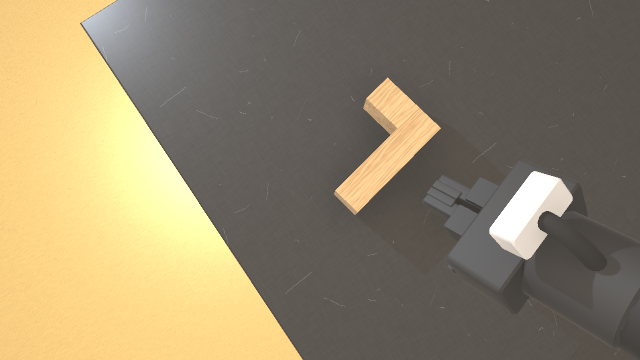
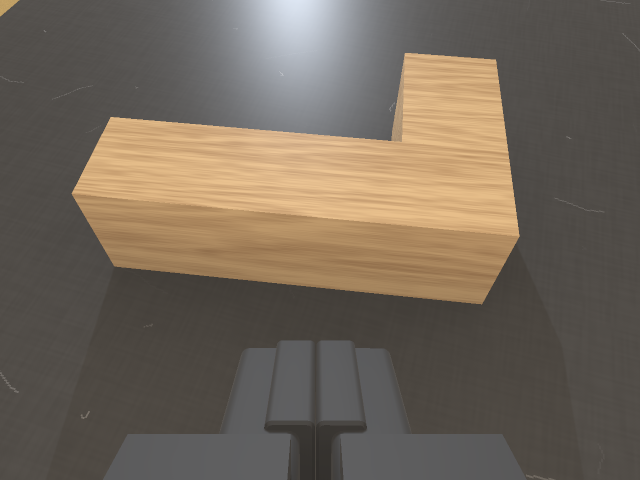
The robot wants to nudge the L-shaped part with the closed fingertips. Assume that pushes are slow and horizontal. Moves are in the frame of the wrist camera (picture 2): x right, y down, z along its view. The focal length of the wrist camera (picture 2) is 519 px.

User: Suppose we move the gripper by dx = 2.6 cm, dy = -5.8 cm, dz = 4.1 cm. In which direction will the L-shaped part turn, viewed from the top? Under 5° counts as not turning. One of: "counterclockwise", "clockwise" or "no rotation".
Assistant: counterclockwise

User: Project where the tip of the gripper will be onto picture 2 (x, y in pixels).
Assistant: [404, 148]

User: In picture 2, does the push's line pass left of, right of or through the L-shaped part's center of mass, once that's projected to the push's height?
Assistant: Right of it
